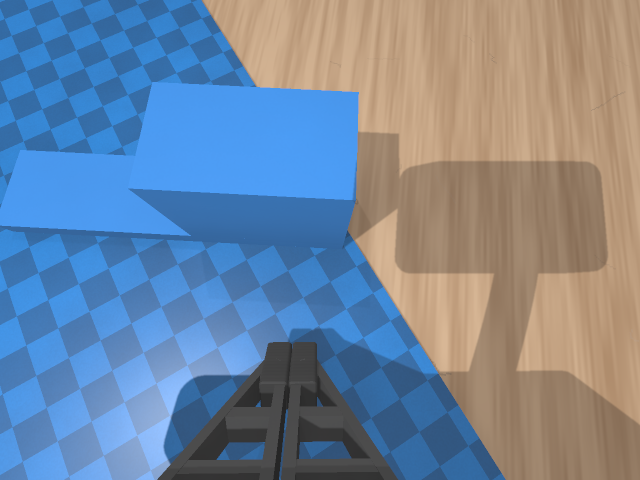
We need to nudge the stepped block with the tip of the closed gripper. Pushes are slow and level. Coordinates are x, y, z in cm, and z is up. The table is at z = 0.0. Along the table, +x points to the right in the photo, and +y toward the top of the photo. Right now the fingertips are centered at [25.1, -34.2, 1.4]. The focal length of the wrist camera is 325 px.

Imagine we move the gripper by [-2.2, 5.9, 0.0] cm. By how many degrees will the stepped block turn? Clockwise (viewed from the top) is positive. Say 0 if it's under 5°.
0
